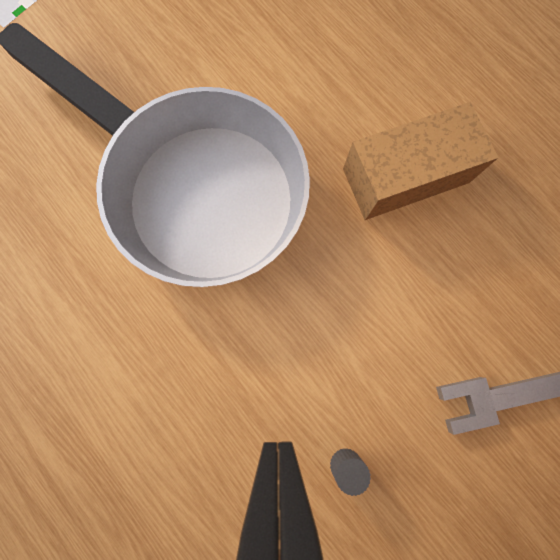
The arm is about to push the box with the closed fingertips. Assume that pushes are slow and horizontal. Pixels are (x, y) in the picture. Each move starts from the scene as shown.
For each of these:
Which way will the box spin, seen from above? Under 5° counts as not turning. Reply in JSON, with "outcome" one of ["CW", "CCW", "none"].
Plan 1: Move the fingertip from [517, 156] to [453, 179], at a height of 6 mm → {"outcome": "CW"}
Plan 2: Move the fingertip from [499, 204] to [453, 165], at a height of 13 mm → {"outcome": "CCW"}
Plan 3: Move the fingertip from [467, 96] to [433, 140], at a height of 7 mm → {"outcome": "CW"}
